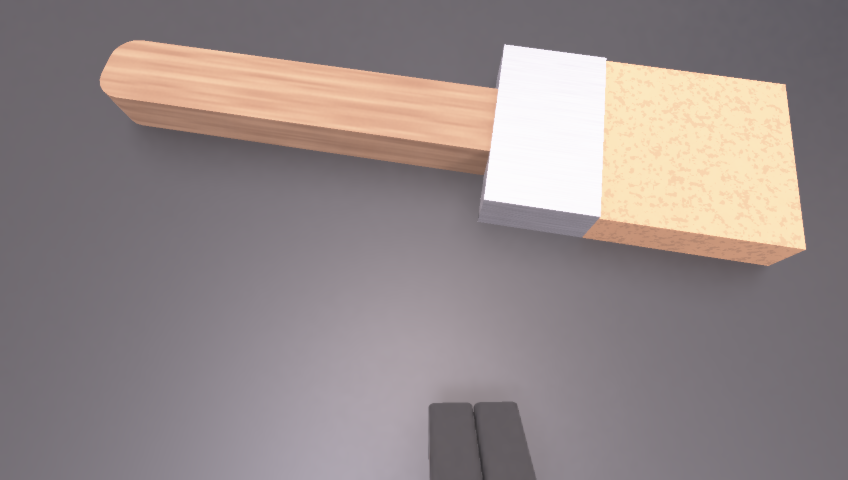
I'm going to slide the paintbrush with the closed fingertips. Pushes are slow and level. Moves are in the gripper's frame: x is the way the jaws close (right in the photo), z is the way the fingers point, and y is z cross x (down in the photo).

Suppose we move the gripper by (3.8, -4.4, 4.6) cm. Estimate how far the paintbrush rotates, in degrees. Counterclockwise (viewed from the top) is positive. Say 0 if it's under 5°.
18

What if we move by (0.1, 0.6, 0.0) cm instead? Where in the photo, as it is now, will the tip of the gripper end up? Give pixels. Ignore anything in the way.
(475, 450)

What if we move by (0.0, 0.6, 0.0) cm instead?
(470, 450)
